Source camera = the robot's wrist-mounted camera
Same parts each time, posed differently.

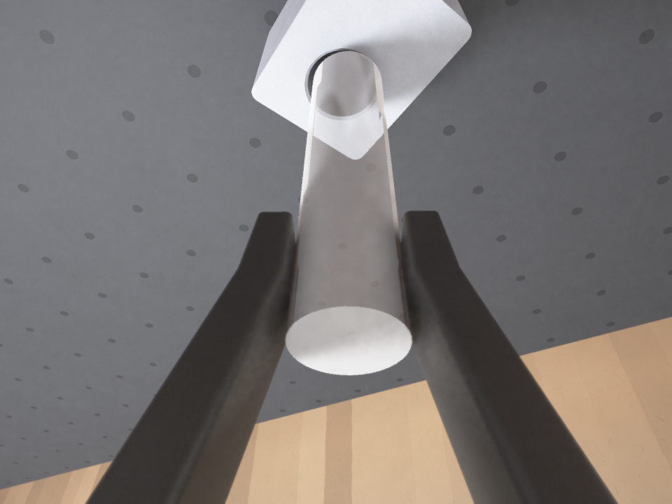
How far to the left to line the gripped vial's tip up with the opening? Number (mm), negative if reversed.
2.1
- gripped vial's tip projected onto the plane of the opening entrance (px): (347, 80)

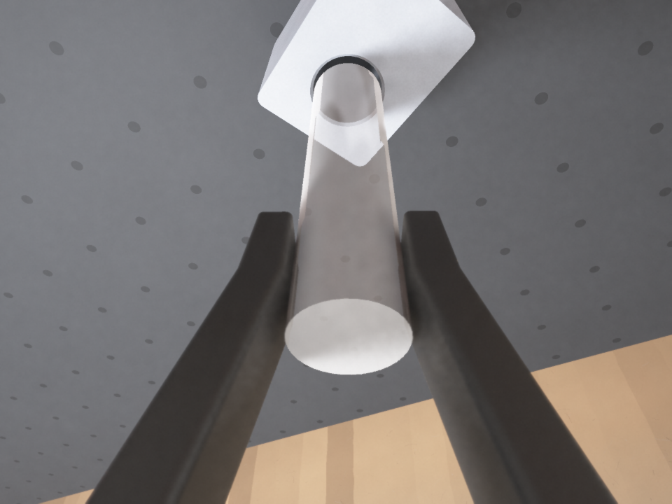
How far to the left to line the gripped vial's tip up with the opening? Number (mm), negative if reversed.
0.0
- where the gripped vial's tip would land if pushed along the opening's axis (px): (347, 92)

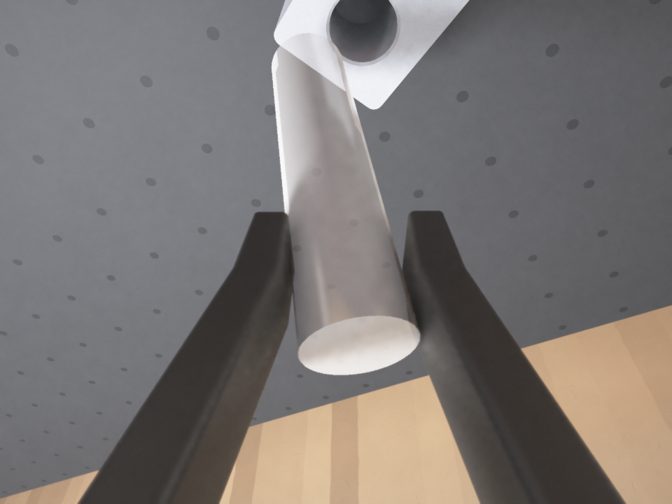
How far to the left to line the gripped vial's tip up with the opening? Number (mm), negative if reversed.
-21.7
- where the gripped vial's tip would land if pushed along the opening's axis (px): (311, 44)

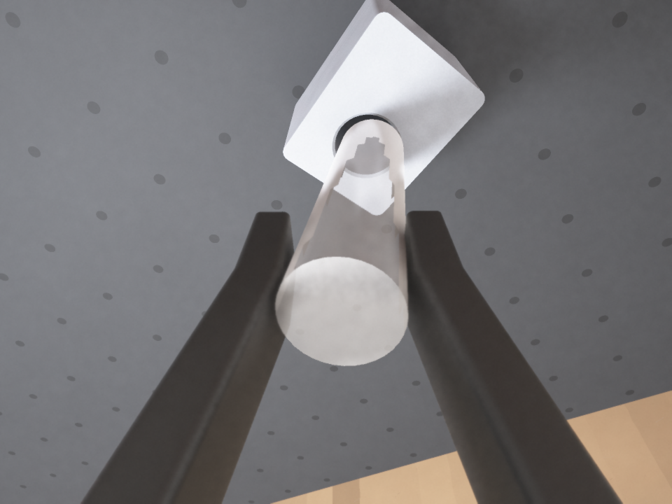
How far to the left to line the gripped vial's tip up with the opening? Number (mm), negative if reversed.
2.0
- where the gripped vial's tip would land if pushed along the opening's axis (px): (371, 146)

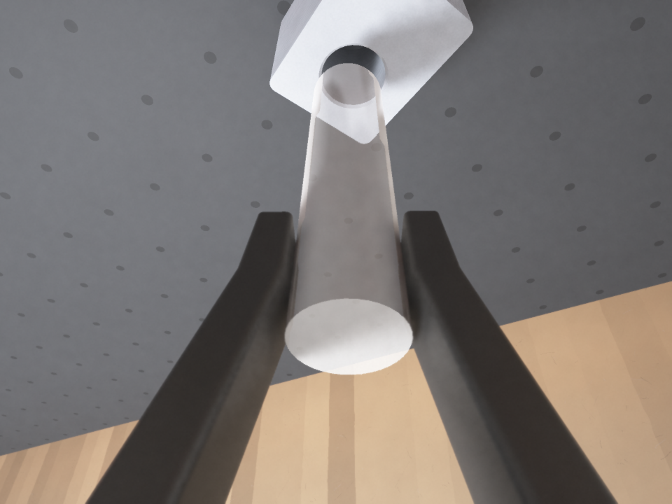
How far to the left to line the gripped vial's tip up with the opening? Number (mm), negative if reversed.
-2.7
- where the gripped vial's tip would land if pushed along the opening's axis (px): (347, 69)

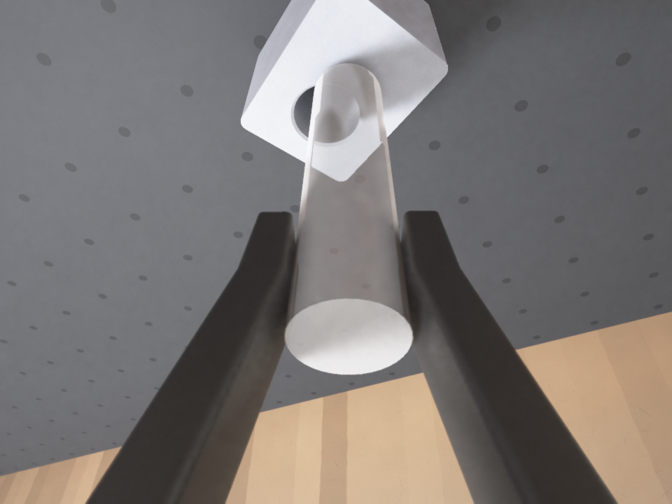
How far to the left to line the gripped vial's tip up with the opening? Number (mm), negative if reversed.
8.4
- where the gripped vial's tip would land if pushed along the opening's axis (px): (347, 93)
